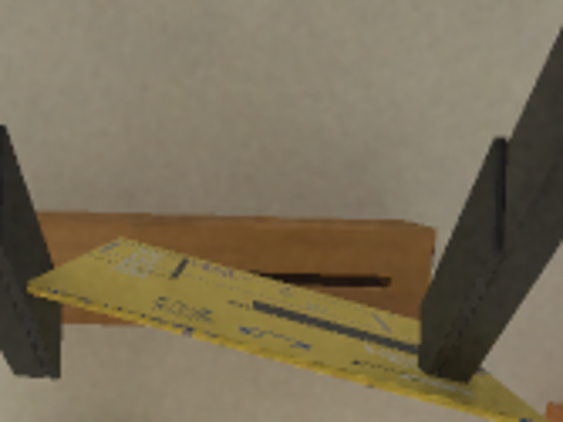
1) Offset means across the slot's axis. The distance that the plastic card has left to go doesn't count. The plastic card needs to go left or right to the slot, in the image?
Left
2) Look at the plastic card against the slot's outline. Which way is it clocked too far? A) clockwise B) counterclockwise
A
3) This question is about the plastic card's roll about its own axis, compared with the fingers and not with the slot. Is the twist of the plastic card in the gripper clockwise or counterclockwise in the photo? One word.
clockwise
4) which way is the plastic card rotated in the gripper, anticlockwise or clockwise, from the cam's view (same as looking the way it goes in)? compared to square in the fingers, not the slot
clockwise
